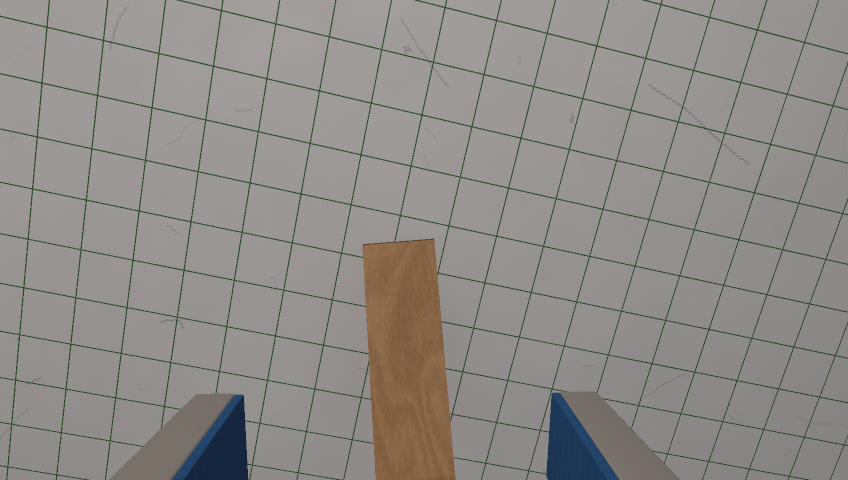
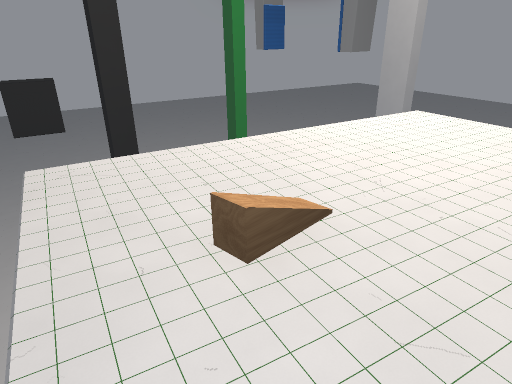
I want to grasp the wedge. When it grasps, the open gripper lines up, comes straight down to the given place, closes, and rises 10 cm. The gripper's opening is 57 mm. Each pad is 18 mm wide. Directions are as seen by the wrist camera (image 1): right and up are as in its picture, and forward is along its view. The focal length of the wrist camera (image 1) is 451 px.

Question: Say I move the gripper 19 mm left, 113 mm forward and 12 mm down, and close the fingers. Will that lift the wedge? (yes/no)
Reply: no
